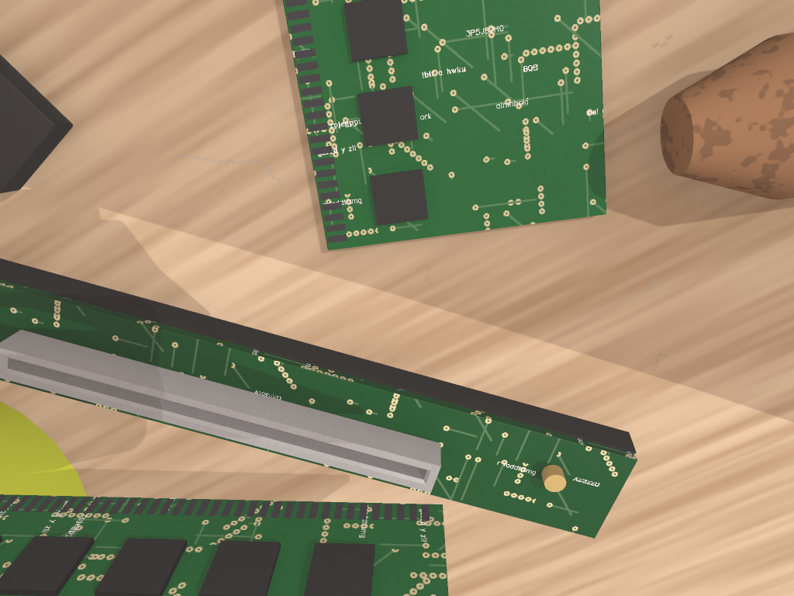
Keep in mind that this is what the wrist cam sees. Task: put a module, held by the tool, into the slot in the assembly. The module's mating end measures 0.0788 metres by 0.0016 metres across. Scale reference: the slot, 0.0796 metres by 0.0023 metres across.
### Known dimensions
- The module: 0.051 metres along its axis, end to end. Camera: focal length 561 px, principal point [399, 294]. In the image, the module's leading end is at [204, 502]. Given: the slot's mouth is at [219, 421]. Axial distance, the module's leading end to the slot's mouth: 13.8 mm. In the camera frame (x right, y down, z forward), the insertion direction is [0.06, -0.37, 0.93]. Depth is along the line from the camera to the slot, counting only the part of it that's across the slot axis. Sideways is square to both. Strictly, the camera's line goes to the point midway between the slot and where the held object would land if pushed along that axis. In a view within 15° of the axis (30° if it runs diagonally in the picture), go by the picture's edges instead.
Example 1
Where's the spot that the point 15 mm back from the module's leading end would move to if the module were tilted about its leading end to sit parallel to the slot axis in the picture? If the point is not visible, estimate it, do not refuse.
[164, 577]
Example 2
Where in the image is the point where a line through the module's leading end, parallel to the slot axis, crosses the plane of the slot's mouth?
[232, 449]
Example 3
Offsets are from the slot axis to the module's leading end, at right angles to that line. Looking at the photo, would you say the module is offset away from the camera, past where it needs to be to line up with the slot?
Yes
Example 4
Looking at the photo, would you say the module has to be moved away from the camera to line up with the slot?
No
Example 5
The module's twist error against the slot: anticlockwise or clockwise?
The twist error is anticlockwise.
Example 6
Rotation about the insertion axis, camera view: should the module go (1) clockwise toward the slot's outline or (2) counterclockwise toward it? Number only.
1
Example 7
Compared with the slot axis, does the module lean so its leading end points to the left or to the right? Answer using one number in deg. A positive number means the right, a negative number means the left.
-1
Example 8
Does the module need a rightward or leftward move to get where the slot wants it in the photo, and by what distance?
Leftward, 4.8 mm
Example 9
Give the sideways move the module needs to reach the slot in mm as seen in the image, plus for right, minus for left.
-4.8 mm
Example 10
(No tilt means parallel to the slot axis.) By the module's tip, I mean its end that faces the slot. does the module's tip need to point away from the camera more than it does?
no
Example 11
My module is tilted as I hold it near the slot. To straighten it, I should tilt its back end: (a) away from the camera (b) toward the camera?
a
